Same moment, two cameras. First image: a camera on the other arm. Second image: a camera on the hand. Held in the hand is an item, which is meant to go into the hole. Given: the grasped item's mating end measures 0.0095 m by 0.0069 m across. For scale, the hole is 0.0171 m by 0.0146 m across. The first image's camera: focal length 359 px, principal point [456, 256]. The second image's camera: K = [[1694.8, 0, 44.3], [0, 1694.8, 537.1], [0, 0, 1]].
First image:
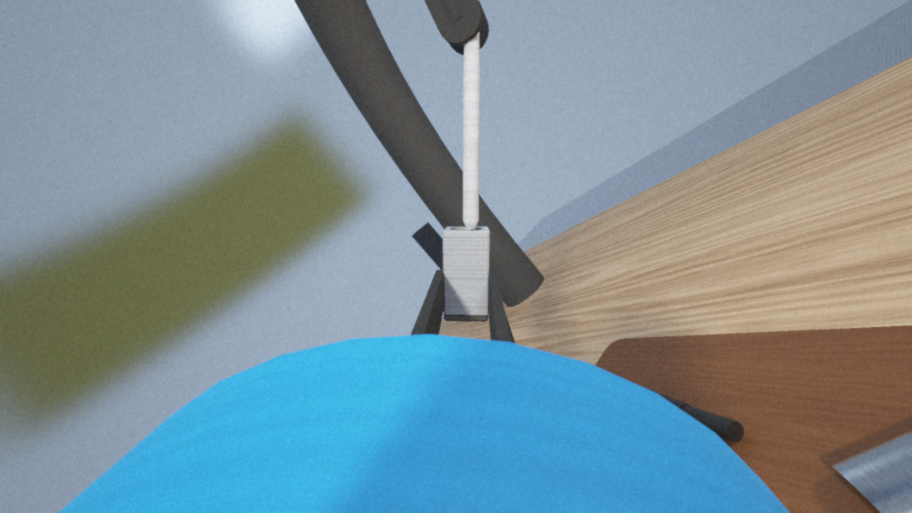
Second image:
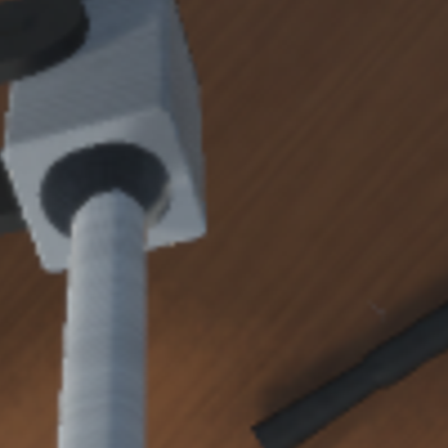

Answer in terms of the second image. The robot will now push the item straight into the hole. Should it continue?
Yes. It's lined up and straight, so slide it straight in.
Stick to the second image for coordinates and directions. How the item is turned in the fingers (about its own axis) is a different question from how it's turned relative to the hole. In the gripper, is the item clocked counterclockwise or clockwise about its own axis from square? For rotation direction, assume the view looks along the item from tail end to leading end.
Counterclockwise
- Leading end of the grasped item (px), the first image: [470, 228]
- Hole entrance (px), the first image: [466, 228]
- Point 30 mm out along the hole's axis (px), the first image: [467, 158]
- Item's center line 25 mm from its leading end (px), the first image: [471, 170]
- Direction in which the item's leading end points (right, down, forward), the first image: [0.00, 0.98, 0.18]
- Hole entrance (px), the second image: [105, 194]
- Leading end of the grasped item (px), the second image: [110, 206]
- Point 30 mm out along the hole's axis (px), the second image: [101, 334]
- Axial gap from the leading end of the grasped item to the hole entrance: 0.2 mm
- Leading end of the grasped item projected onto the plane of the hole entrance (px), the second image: [110, 205]
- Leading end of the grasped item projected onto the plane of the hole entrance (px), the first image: [470, 228]
